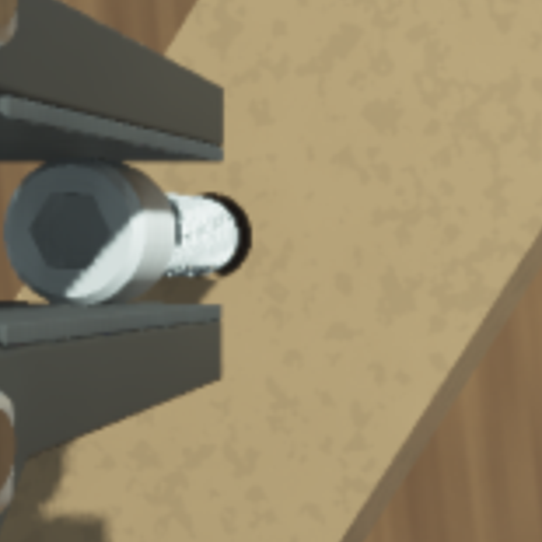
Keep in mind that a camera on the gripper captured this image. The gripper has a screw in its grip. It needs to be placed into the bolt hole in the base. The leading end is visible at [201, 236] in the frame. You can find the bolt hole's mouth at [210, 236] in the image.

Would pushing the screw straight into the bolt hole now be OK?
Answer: Yes. It's lined up and straight, so slide it straight in.
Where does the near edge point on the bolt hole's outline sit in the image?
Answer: [252, 238]
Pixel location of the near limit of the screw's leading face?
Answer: [236, 238]
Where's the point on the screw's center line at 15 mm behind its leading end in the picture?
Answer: [142, 234]
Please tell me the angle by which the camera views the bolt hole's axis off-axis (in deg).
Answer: 20.1
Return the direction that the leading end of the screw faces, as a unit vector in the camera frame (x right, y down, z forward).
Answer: [0.16, 0.00, 0.99]
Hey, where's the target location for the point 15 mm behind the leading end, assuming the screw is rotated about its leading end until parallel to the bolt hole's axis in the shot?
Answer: [142, 234]
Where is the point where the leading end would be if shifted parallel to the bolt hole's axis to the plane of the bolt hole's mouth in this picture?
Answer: [210, 237]
